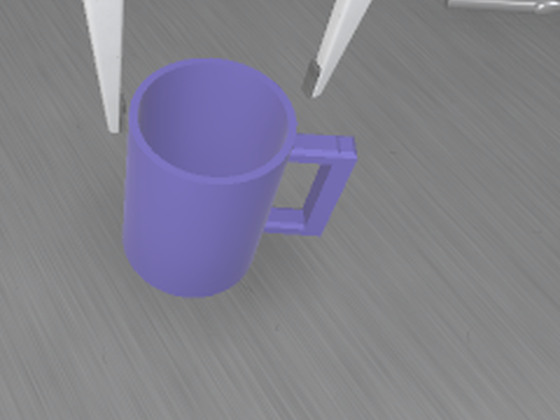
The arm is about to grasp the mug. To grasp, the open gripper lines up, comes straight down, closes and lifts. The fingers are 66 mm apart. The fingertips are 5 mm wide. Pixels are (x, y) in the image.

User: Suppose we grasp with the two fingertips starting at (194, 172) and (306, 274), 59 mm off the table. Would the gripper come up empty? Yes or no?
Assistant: No
